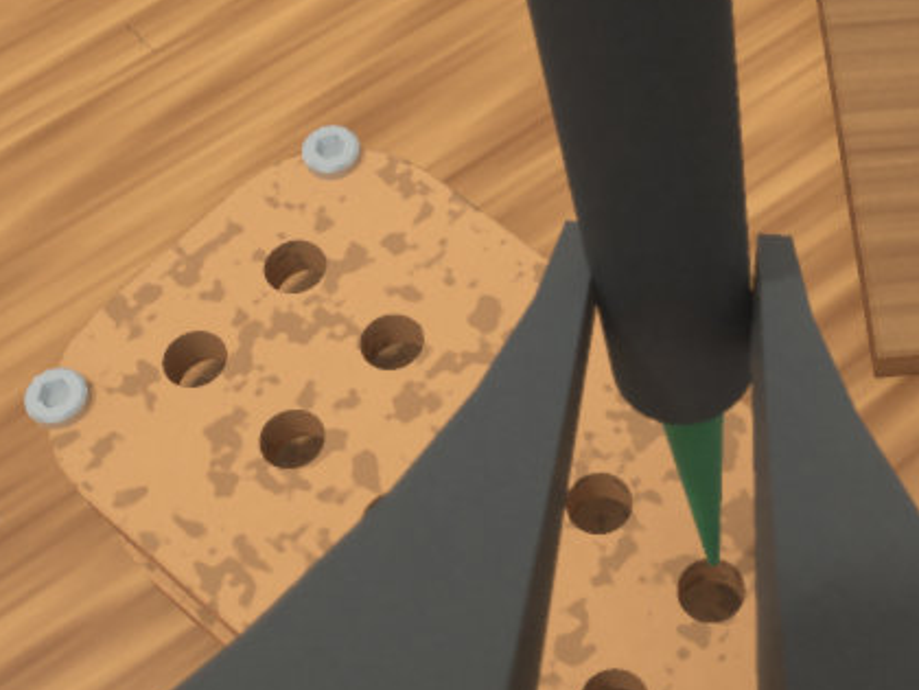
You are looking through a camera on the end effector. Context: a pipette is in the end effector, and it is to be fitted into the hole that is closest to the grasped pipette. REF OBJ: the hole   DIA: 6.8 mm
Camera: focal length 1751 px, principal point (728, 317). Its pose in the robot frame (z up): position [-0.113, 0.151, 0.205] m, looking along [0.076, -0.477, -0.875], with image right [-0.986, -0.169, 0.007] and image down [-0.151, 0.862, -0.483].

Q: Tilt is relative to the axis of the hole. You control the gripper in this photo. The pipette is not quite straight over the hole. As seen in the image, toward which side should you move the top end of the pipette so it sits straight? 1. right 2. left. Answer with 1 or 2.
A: 1

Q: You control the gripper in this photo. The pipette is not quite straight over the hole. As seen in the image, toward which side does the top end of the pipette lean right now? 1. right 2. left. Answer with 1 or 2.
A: 2

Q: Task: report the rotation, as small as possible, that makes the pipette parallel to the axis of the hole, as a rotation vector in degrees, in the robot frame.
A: [1, -3, 0]

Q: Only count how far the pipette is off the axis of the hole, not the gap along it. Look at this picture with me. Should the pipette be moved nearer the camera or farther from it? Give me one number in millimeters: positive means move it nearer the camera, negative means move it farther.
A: +0.8 mm

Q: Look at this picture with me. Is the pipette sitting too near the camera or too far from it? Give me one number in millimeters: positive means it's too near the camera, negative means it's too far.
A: -0.8 mm

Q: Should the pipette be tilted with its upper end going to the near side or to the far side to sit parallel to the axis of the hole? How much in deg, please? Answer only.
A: 0 degrees

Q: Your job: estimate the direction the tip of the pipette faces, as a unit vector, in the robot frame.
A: [-0.05, -0.01, -1.00]

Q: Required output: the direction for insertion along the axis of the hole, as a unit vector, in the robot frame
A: [0.00, 0.00, -1.00]
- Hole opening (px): (711, 590)
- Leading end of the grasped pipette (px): (713, 560)
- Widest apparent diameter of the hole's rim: 69 px
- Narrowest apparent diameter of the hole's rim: 65 px
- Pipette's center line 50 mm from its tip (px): (676, 307)
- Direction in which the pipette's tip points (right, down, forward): [0.05, 0.48, 0.88]
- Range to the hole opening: 17.5 cm
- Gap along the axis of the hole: 6.2 mm
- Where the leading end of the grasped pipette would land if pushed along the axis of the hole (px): (713, 582)
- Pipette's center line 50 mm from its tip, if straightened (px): (713, 303)
